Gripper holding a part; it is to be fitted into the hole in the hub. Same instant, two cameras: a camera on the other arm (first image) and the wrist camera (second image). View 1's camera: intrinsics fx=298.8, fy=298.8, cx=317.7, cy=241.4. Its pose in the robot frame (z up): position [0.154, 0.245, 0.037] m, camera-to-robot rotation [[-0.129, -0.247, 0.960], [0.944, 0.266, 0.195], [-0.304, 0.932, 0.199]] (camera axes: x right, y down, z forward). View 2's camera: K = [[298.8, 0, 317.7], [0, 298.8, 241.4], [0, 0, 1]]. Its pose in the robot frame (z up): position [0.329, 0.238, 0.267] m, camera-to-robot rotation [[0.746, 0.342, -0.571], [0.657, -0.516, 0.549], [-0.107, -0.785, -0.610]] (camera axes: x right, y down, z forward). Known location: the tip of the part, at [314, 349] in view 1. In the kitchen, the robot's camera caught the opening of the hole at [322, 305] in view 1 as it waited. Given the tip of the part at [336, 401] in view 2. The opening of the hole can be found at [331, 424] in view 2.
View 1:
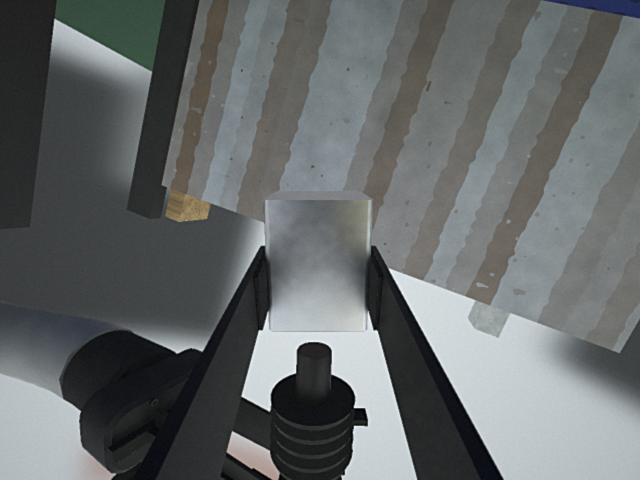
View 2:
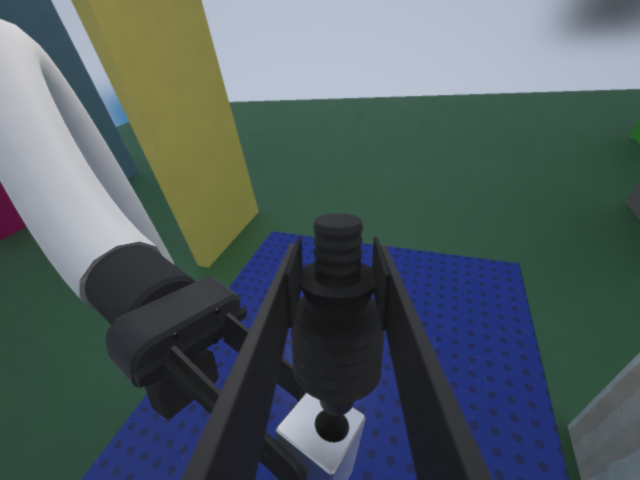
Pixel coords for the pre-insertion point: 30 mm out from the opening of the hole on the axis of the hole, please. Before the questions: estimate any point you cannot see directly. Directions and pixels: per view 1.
[321, 363]
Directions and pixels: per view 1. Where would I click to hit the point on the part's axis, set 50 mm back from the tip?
[311, 444]
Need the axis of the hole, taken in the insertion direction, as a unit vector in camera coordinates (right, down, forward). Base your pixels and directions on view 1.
[0.00, -0.97, -0.25]
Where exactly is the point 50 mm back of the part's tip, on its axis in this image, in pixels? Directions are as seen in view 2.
[337, 317]
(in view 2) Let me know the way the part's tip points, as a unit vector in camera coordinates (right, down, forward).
[0.02, 0.93, 0.38]
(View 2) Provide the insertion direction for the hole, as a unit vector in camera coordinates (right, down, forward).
[-0.10, 0.91, 0.41]
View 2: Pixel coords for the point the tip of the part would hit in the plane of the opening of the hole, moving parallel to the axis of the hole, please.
[331, 431]
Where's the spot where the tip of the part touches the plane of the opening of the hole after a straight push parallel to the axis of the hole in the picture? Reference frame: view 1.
[314, 304]
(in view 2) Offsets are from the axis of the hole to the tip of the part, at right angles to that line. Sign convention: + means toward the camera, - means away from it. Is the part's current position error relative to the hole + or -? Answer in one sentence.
The error is +.
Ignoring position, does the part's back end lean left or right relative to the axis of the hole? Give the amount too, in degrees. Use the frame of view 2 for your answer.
left, 7°
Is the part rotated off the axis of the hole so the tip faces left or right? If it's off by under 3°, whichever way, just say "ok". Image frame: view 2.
right
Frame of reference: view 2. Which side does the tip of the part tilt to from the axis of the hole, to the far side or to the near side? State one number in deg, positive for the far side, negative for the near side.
-1
